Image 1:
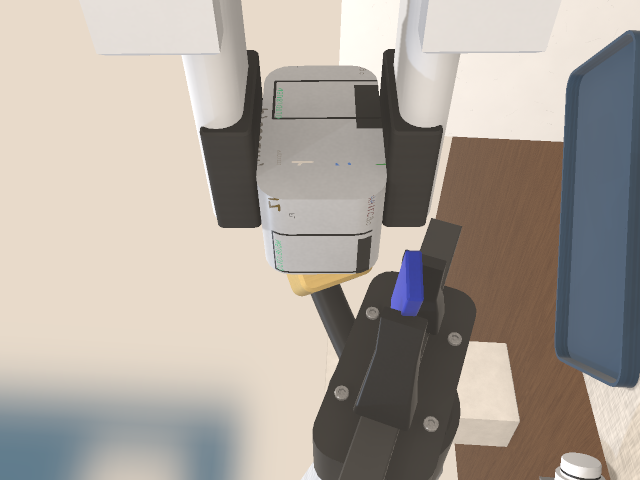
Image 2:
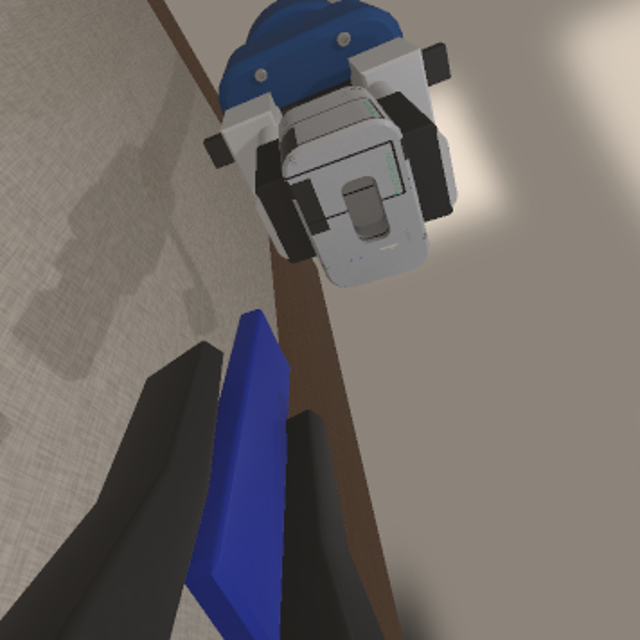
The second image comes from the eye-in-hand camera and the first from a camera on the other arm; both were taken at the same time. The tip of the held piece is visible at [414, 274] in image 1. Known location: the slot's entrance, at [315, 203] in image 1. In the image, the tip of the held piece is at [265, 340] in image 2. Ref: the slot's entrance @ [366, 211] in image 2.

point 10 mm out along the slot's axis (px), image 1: [316, 229]
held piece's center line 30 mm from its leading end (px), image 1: [401, 309]
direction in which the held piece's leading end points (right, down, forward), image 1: [0.00, -0.42, -0.91]
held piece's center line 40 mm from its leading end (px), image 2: [229, 607]
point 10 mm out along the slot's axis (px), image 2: [377, 238]
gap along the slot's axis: 23.9 mm
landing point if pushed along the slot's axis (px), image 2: [265, 260]
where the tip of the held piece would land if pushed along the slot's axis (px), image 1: [425, 215]
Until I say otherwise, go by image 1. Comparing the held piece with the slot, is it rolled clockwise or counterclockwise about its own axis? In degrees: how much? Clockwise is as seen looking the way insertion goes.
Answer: counterclockwise, 2 degrees
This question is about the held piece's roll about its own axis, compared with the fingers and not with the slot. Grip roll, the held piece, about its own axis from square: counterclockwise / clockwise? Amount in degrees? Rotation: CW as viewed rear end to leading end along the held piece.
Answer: clockwise, 20 degrees
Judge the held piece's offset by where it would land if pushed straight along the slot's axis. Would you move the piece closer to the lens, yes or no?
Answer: No
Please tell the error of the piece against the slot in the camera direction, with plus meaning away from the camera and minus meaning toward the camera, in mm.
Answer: -1.3 mm
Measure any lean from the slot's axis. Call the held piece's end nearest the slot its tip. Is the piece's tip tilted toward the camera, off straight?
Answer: Yes.
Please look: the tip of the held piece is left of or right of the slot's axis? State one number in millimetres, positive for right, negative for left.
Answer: 26.7
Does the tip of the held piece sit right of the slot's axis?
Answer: yes
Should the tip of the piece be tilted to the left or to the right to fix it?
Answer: The tip should be tilted to the left.
